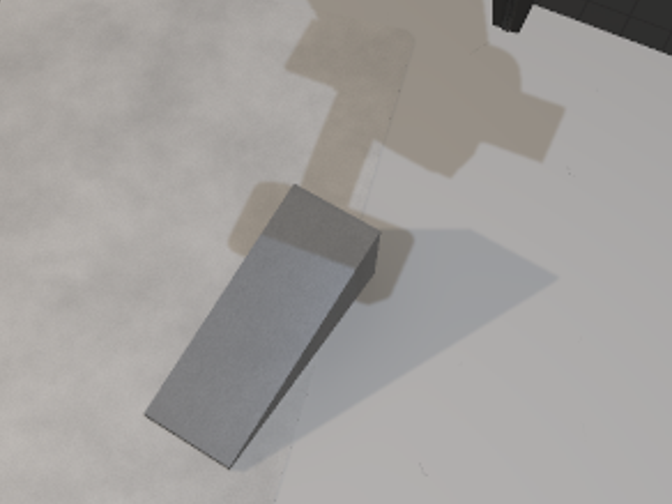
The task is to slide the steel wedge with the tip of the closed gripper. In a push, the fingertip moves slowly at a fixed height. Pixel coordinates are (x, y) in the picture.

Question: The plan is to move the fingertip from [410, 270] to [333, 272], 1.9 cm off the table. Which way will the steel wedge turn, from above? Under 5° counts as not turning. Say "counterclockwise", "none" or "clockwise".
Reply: counterclockwise
